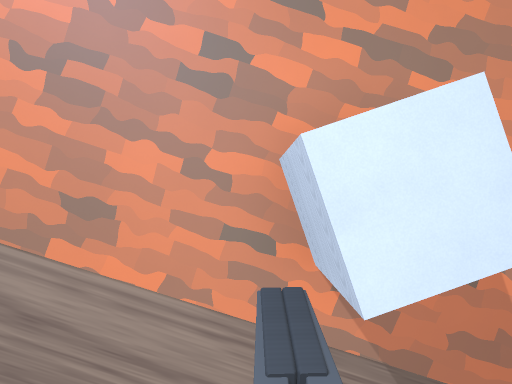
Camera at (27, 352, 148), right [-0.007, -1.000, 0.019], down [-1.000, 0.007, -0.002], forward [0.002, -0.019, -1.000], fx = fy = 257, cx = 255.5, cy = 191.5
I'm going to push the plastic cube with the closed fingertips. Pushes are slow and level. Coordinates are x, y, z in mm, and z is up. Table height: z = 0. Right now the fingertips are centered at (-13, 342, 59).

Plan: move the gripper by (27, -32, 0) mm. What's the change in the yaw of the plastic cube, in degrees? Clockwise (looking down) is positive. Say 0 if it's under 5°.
0

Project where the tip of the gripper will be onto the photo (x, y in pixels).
(373, 228)

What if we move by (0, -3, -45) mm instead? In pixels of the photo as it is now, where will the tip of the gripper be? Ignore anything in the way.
(276, 269)

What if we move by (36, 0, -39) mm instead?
(271, 201)
